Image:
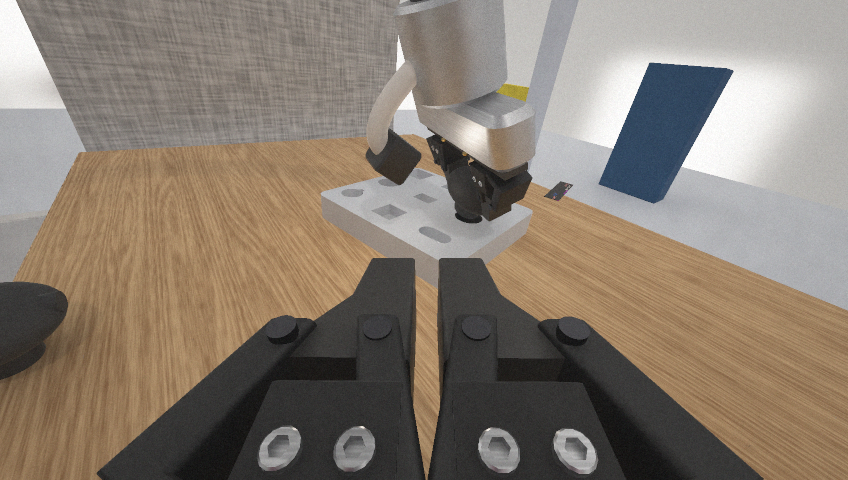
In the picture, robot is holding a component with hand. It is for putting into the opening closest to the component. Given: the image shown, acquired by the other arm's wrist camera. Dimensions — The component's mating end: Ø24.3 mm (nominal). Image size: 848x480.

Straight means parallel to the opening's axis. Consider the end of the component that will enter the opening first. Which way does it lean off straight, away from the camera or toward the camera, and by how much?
Away from the camera, 14.1°
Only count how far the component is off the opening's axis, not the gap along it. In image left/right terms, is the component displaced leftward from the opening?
Yes
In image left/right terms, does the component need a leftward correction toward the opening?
No
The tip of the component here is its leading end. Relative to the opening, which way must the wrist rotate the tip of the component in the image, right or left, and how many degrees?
Right, 15.4 degrees
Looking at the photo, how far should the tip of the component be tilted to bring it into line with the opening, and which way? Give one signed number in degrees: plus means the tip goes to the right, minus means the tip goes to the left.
15.4°
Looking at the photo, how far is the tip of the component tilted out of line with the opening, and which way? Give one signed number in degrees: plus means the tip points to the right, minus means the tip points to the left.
-15.4°
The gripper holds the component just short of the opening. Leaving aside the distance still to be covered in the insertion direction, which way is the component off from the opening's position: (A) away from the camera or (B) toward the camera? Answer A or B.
B
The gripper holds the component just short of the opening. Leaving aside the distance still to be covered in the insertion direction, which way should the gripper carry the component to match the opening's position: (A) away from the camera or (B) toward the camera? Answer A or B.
A
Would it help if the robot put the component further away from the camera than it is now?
Yes
